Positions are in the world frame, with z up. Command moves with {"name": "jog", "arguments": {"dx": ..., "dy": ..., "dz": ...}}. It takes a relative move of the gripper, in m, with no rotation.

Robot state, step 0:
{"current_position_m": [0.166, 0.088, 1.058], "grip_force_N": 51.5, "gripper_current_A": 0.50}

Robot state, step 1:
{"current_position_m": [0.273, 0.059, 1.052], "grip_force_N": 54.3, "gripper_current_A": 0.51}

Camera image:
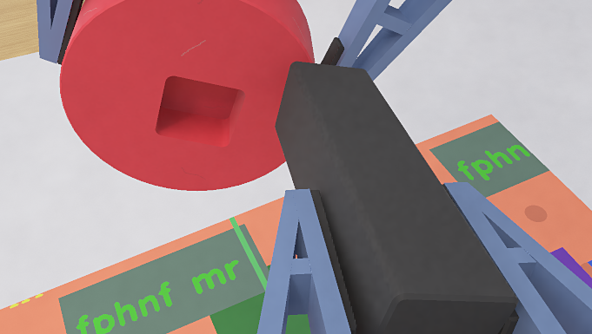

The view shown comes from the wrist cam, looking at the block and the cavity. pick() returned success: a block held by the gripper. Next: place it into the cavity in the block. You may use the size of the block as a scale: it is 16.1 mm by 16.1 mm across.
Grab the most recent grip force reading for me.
54.3 N
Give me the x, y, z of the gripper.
[0.273, 0.059, 1.052]
